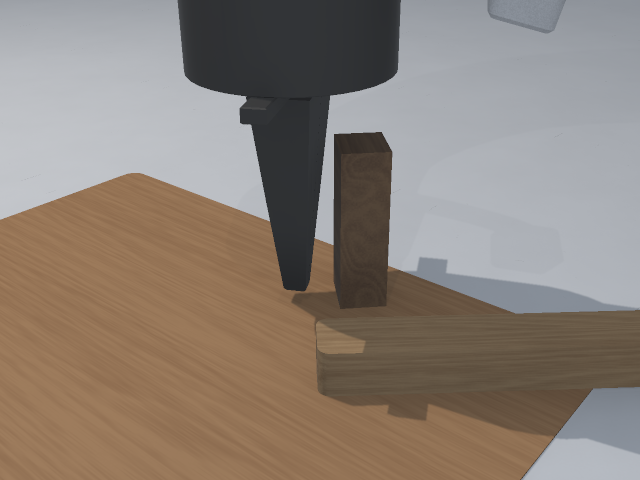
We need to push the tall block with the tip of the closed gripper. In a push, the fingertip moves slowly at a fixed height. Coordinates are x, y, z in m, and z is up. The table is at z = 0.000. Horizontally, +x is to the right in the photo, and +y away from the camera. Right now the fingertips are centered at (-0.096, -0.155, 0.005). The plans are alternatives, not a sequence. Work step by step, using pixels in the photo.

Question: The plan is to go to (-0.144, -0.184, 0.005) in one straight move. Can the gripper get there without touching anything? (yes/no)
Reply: Path of the gripper's tip: (296, 287) to (180, 323)
Height above the table: 0.005 m to 0.005 m
Nothing is in the way.
Answer: yes

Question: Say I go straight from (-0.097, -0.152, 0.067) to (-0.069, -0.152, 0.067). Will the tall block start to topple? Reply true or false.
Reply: Center of mass: (360, 221)
Path: (292, 155) to (360, 154)
The push is 0.067 m up, and the edge of the base is 0.010 m past the center of mass.
Tipping takes table friction over about 0.1, and most tables have more.
Answer: true

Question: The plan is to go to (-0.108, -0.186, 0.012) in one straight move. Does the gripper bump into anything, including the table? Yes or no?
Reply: Path of the gripper's tip: (296, 287) to (265, 313)
Height above the table: 0.005 m to 0.012 m
Nothing is in the way.
Answer: No
